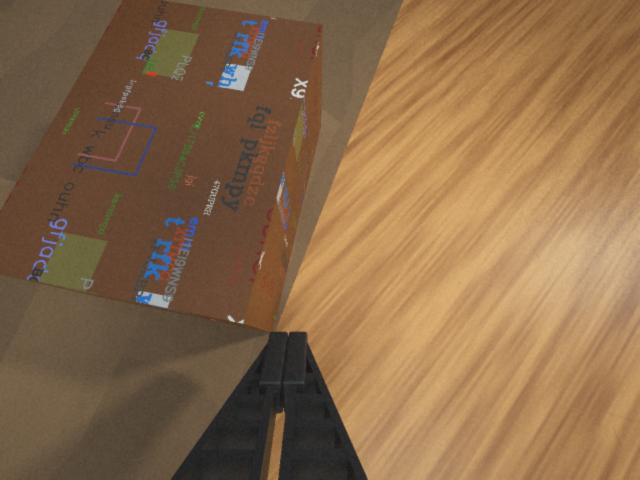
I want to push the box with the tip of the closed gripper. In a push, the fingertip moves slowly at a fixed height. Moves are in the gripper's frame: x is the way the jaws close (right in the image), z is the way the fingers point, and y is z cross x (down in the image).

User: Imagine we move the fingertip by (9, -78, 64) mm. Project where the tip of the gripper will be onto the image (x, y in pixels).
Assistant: (313, 116)

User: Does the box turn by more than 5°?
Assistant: No.
